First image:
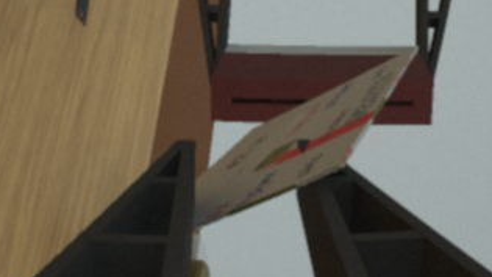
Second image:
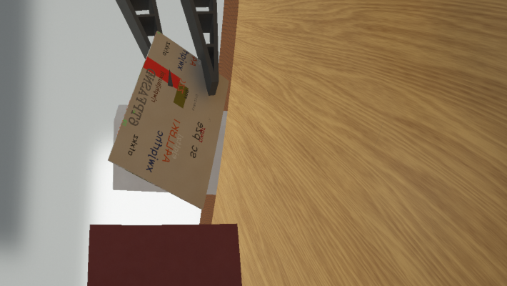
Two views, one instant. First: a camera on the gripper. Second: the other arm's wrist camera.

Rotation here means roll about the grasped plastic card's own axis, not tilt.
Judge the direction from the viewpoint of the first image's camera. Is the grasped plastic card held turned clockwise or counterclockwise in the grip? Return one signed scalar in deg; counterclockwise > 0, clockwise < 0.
32
